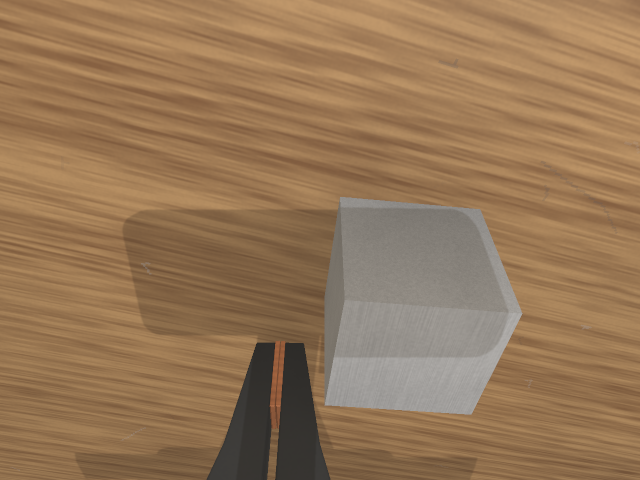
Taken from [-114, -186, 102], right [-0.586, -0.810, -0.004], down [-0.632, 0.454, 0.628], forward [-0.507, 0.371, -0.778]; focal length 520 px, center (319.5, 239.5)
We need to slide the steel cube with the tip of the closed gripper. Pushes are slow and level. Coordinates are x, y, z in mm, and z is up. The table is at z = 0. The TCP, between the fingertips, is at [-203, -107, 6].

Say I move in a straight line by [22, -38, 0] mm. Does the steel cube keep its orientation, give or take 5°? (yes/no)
no

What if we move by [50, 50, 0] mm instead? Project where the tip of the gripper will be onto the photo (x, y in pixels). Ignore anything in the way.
[25, 325]
